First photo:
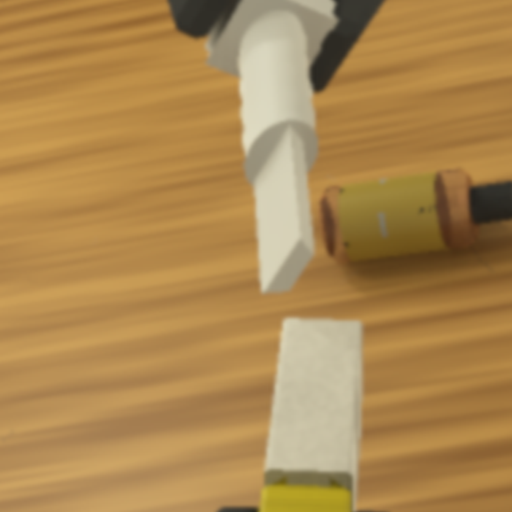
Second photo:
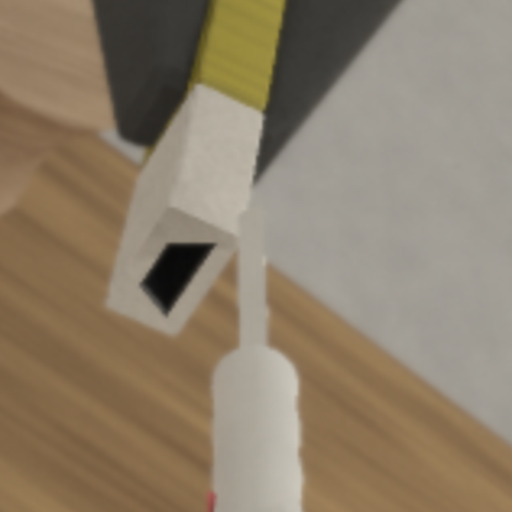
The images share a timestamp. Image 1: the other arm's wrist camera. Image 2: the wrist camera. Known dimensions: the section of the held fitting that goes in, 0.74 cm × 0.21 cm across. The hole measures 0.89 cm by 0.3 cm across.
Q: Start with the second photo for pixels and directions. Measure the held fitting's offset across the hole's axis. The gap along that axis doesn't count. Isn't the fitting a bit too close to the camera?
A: Yes

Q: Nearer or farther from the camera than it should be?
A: nearer

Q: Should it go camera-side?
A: No.

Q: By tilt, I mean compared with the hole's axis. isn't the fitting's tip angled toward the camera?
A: yes

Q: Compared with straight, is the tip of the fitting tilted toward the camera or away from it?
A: The tip is tilted 2° toward the camera.

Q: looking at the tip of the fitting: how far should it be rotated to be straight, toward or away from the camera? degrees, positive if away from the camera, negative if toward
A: +2°

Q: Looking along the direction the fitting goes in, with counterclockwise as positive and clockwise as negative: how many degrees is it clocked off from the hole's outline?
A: 28°

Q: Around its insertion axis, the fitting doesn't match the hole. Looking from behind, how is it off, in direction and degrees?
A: Counter-clockwise by 28°

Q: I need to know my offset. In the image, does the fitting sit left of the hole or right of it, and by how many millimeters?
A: Right of it, 5.9 mm

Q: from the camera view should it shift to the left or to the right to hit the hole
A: to the left

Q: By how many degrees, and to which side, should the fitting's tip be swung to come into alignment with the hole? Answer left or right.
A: 8 degrees, right
